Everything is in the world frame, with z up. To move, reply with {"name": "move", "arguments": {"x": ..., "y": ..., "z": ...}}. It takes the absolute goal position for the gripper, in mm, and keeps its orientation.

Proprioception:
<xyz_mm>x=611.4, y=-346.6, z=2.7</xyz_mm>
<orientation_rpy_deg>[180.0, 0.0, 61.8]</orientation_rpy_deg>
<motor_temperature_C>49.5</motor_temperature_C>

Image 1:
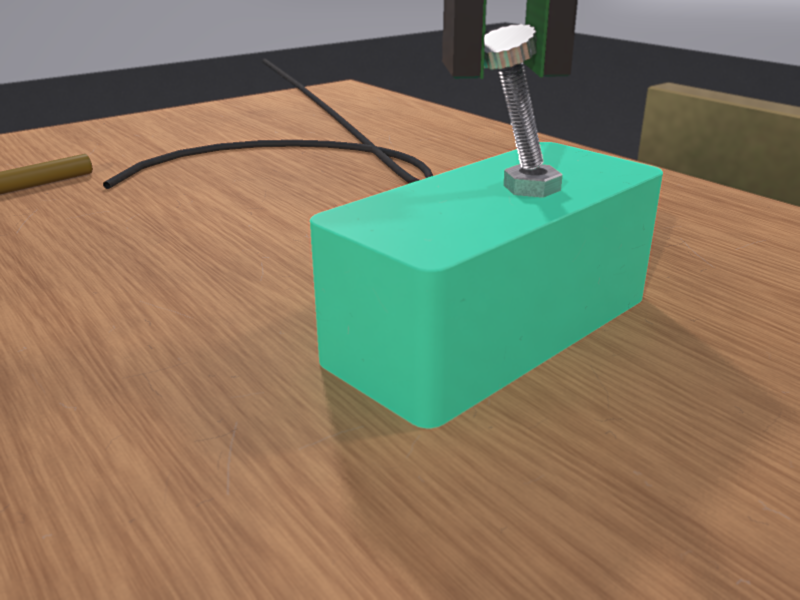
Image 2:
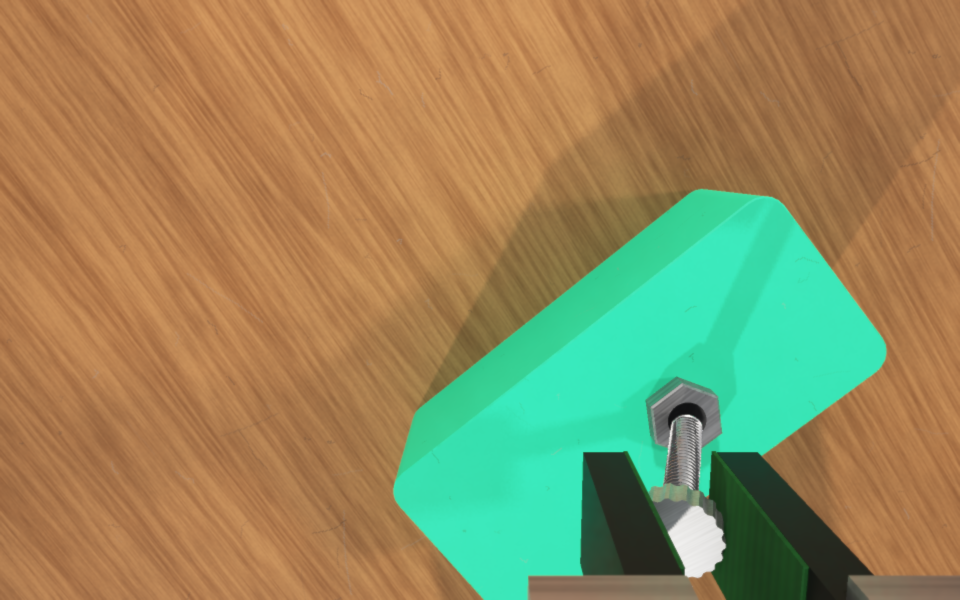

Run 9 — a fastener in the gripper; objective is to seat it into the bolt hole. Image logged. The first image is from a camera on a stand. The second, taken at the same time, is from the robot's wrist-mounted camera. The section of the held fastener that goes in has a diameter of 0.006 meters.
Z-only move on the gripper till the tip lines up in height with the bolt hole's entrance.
{"name": "move", "arguments": {"x": 611.4, "y": -346.6, "z": 0.6}}
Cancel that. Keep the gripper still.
{"name": "move", "arguments": {"x": 611.4, "y": -346.6, "z": 2.7}}
